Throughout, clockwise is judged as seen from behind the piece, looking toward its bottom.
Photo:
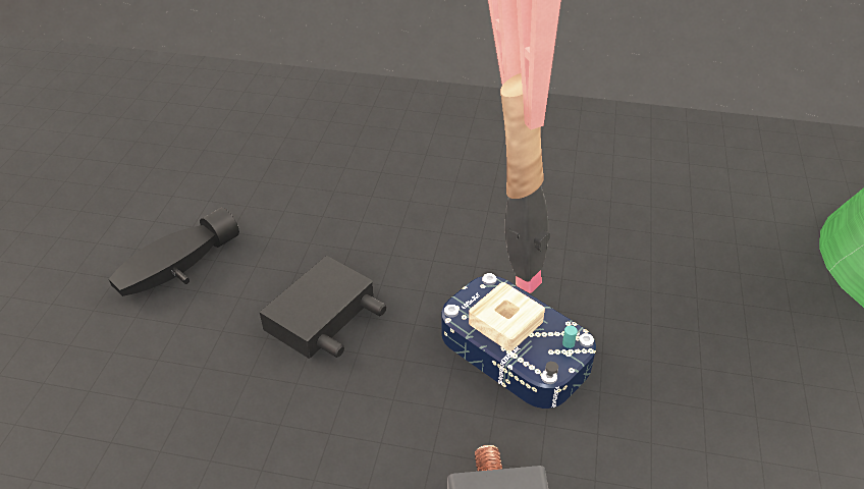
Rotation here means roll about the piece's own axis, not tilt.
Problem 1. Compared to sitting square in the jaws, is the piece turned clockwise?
No
